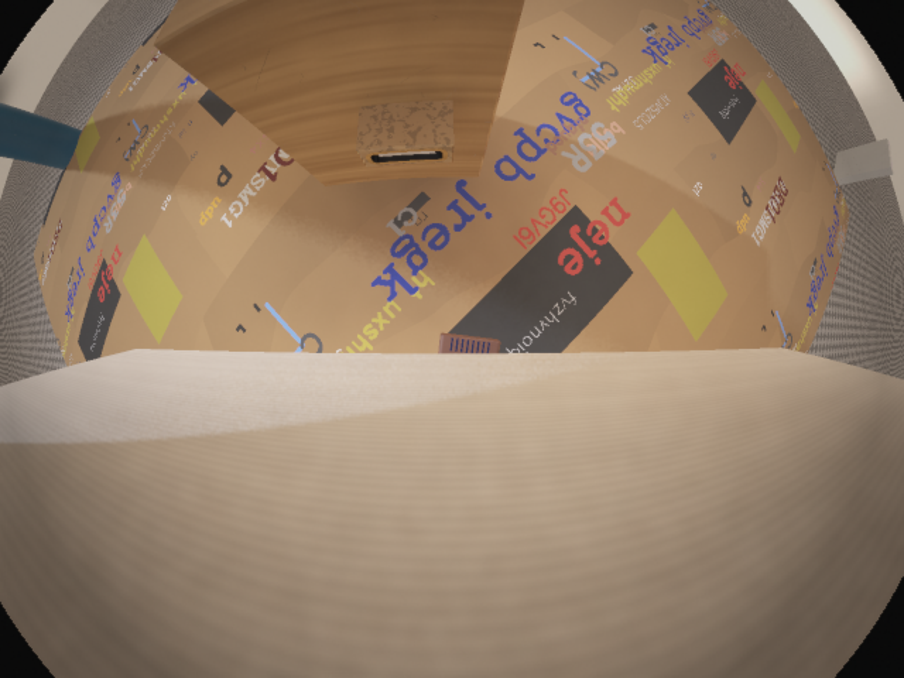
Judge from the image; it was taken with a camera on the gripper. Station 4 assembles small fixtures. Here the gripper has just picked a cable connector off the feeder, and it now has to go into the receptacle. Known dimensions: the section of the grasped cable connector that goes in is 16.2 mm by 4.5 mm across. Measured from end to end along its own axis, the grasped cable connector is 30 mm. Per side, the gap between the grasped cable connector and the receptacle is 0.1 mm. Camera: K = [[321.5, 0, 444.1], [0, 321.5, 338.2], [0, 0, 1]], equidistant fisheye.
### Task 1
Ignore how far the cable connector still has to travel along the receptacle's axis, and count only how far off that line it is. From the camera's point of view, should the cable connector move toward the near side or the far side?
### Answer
Toward the near side.

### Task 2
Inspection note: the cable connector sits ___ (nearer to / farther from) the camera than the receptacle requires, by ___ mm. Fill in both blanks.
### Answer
Farther from, 15.9 mm

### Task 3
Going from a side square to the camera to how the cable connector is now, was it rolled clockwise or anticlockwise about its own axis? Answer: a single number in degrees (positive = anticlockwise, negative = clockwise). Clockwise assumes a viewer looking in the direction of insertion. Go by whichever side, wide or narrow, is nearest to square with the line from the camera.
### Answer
-6

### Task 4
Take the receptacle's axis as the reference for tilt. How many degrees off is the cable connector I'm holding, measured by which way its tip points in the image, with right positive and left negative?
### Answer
8°

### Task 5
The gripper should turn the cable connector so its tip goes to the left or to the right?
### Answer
So the tip goes to the left.

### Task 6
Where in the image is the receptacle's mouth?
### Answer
[406, 156]

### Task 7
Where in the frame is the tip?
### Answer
[470, 337]

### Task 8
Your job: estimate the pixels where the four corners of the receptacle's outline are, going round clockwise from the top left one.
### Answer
[369, 155], [442, 150], [443, 159], [373, 163]

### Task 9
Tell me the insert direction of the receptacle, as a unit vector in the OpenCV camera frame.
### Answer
[-0.01, -0.99, -0.12]

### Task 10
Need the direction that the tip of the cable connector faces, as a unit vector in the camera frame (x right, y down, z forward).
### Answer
[0.12, -0.98, -0.14]

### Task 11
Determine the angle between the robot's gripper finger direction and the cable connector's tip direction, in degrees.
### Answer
90°

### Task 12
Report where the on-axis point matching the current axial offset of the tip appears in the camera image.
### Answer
[408, 346]
